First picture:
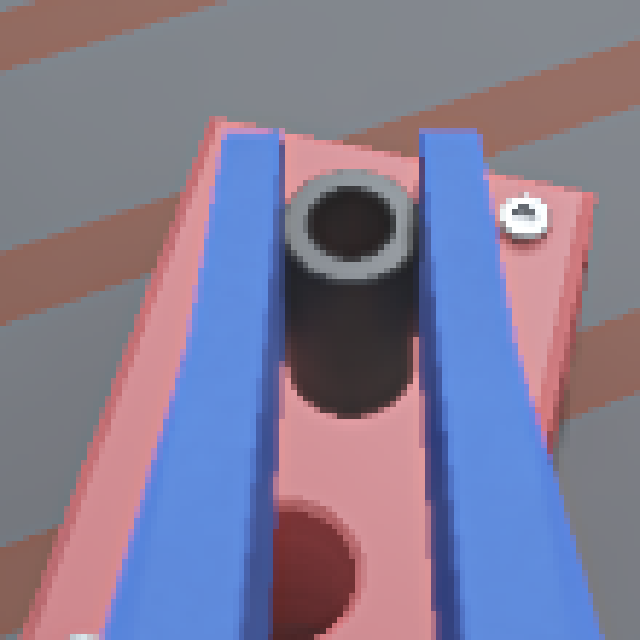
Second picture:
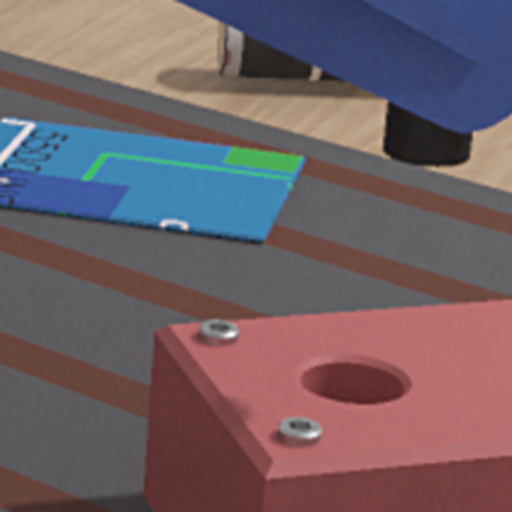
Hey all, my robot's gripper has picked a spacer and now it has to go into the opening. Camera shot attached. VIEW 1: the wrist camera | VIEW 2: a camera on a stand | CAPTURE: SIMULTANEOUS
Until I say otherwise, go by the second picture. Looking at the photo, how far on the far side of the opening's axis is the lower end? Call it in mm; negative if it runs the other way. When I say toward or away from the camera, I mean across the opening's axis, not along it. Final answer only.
-2.7
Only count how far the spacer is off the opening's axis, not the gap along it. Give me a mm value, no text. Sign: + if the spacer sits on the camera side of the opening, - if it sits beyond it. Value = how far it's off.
2.7
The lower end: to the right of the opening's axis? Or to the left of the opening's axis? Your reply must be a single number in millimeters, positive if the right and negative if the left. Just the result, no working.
4.9
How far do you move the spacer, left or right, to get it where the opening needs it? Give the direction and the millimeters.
4.9 mm left
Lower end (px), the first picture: [351, 360]
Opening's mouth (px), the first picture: [283, 572]
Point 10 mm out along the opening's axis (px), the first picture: [279, 508]
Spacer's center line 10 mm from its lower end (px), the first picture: [351, 277]
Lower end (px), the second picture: [426, 152]
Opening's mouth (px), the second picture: [353, 378]
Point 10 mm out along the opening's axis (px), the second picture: [362, 292]
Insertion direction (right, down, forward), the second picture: [-0.05, 0.92, 0.39]
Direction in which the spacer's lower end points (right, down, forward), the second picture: [-0.05, 0.92, 0.39]
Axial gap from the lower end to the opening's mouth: 26.9 mm
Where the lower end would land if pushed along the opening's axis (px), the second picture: [398, 394]
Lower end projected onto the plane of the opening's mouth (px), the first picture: [351, 547]
